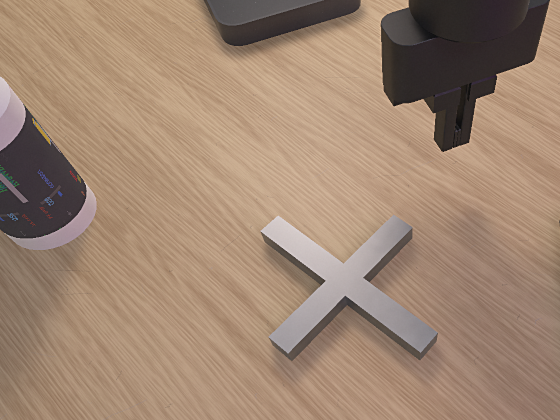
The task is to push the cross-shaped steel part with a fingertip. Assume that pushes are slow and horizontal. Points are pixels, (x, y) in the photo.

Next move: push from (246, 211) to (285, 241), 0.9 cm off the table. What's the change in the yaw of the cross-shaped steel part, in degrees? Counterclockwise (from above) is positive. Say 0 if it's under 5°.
0
